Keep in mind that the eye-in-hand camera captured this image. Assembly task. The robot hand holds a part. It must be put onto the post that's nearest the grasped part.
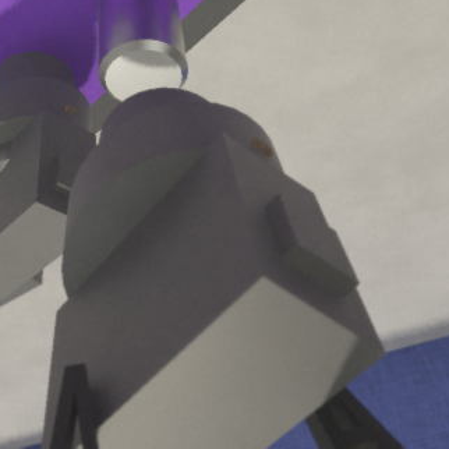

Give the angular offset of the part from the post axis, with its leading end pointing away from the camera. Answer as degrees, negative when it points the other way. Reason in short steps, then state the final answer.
If it were straight, the part would be seen about 49° from end-on
It's seen about 31° from end-on
Its rear end leans 49 - 31 = 18° nearer to the camera, so its leading end points further from the camera
So: +18
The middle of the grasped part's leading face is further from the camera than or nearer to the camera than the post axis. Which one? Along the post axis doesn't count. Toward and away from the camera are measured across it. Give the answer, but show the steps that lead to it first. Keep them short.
Leading end at (164,145), post at (143,78)
Gap along the axis ≈ 28.8 mm
Pushed straight on, it lands at (156,66)
Its miss has a component of 10.4 px nearer to the camera
Scale that way ≈ 2.58 px/mm
Offset = 10.4 / 2.58 = 4.0 mm
So: Nearer
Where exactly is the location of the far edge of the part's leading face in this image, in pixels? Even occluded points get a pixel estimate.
(169,199)
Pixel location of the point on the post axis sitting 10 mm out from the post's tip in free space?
(145,103)
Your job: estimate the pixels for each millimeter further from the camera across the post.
2.5
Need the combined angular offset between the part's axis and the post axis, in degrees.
18
